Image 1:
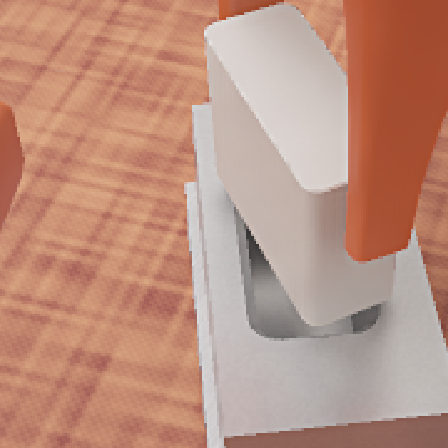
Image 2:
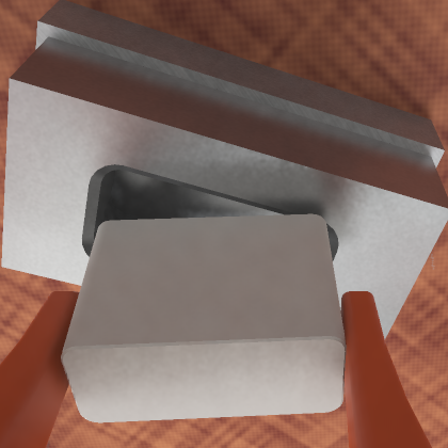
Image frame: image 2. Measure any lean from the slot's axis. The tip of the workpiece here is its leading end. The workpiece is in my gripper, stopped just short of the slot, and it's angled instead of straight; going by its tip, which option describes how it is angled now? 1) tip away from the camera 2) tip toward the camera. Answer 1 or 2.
2

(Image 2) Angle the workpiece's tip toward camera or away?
away

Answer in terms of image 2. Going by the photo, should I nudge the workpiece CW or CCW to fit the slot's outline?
Nudge it 18.0° CW.

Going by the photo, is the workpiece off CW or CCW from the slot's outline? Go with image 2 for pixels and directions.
It's off 18.0° CCW.

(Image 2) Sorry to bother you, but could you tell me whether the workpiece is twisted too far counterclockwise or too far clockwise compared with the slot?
Counterclockwise

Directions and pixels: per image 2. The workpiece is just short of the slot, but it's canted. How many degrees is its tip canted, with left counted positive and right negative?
+2.9°

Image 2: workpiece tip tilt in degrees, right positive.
-2.9

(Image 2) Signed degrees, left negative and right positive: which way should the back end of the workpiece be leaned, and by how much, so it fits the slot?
-2.9°

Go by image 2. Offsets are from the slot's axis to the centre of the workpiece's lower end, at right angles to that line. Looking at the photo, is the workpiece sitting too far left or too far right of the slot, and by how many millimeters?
Too far right, 1 mm

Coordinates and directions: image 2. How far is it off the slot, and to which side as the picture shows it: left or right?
1 mm to the right
